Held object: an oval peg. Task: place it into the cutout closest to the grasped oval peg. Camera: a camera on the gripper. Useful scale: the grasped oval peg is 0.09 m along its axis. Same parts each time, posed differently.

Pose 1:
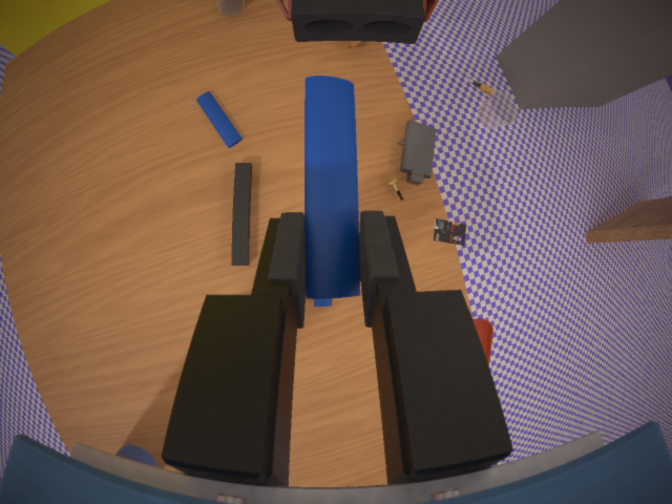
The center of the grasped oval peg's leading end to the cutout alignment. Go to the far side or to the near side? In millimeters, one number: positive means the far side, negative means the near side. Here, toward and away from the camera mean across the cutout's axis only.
-5.5
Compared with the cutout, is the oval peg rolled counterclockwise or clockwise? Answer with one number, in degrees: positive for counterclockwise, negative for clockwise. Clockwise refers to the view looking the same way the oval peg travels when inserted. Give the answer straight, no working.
-19
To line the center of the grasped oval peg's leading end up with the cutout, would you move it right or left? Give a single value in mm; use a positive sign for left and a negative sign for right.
+0.2
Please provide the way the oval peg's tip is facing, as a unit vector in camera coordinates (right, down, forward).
[-0.02, -1.00, 0.01]
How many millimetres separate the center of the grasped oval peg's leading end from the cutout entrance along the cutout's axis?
28.4 mm

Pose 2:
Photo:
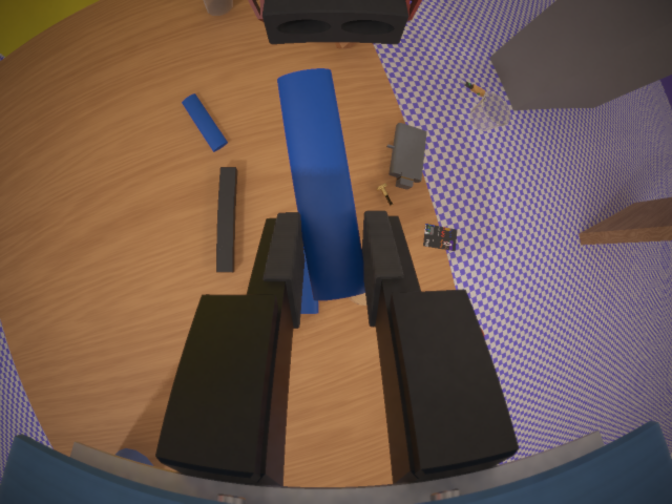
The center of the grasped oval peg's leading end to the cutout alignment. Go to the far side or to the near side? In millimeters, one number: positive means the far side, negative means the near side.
-4.4
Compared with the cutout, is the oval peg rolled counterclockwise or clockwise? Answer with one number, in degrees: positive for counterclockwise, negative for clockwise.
+1
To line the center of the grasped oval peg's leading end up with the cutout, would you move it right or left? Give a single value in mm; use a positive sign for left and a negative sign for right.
+0.7
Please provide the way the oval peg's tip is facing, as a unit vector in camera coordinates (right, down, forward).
[-0.16, -0.98, -0.14]
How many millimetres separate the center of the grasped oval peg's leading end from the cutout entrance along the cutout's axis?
22.8 mm
